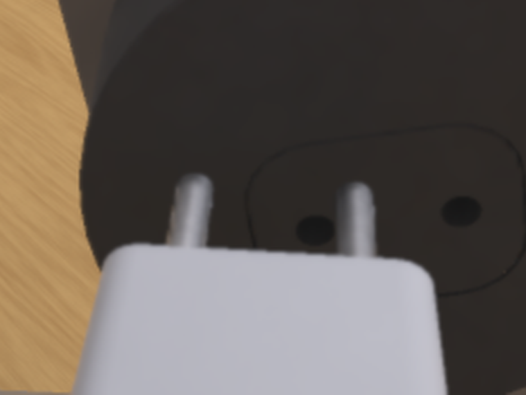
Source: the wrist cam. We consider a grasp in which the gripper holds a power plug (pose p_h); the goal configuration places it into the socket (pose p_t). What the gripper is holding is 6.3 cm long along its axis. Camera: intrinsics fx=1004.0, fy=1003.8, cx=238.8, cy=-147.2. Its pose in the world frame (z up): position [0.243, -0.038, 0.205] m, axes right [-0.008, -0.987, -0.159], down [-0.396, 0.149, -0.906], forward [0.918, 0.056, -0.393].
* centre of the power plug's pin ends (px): (274, 189)
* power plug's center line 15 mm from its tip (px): (267, 289)
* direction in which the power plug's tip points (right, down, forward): [0.08, -0.41, 0.91]
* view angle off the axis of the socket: 44°
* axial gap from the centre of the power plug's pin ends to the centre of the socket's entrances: 6.0 mm
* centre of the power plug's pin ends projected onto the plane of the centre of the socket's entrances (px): (272, 155)
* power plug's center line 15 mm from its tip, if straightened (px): (279, 288)

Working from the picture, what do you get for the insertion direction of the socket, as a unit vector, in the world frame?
[1.00, 0.00, 0.00]

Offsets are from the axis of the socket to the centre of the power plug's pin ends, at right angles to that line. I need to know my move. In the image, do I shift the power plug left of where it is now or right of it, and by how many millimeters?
Right of it, 13.6 mm

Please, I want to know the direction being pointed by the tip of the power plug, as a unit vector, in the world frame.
[1.00, -0.08, 0.00]

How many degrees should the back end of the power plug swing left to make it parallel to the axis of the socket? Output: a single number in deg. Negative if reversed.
-5

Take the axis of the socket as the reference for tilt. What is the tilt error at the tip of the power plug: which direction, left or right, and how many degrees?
Right, 5°

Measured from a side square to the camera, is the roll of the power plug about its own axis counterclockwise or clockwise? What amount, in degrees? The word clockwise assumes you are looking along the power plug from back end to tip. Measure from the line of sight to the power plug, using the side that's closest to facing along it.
2° counterclockwise

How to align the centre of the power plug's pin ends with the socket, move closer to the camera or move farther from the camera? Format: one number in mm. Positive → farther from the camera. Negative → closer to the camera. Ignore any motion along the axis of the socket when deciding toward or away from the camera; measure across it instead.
12.7

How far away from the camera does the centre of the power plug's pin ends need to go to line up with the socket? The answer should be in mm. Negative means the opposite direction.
12.7

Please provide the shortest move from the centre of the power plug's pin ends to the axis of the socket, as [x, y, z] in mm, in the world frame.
[0.0, -13.3, -13.0]

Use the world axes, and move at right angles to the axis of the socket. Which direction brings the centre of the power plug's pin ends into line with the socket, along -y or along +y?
-y

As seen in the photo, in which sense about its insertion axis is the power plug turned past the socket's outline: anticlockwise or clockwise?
clockwise

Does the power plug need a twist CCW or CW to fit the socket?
It needs a 9° twist CCW.
